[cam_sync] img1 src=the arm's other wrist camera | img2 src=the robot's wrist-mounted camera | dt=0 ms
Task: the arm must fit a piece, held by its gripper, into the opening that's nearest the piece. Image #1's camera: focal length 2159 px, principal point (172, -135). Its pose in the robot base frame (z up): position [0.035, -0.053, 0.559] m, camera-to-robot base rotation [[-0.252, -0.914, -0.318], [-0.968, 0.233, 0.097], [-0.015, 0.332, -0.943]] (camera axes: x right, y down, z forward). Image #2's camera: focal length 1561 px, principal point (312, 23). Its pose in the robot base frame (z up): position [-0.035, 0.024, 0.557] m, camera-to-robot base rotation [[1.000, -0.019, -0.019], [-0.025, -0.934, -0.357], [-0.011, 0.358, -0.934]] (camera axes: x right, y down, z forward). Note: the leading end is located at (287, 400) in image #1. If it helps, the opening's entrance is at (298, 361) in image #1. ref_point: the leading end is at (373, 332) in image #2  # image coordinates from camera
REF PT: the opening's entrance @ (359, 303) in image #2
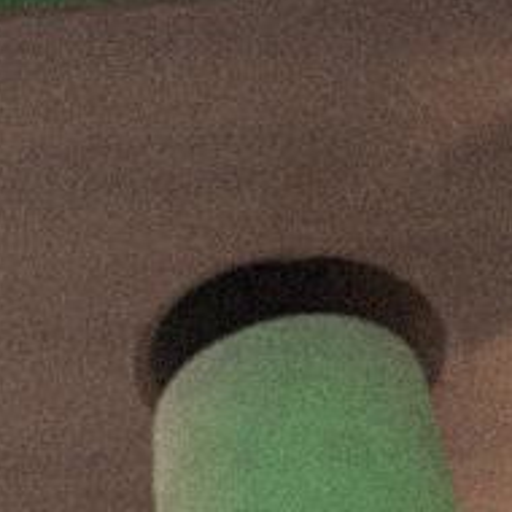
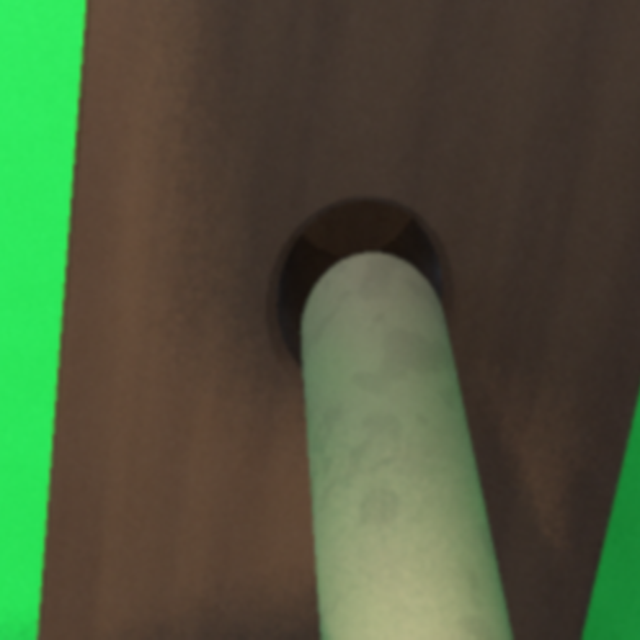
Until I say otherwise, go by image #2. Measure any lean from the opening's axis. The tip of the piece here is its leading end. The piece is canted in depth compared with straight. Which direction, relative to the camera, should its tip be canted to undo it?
Away from the camera
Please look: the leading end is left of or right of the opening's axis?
Right
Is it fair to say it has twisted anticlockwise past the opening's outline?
Yes
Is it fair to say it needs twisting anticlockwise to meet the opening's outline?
No
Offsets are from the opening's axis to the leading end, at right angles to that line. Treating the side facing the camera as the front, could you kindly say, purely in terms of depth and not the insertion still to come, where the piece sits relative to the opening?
In front of it
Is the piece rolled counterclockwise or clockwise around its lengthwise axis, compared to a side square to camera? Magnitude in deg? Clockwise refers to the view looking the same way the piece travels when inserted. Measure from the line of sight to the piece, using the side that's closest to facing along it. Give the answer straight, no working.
2° clockwise
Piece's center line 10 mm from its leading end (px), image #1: (302, 498)
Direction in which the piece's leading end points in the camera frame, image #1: [-0.02, -0.27, 0.96]
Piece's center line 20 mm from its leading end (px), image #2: (398, 514)
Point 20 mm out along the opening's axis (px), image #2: (364, 460)
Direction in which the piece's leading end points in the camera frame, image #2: [-0.05, -0.41, 0.91]
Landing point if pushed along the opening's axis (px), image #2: (371, 296)
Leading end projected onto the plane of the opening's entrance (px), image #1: (284, 350)
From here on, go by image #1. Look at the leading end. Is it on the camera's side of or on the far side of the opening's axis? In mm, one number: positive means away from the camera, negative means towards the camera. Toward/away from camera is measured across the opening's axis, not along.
-0.8
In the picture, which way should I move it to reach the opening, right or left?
right
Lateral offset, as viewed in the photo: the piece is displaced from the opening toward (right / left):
Left
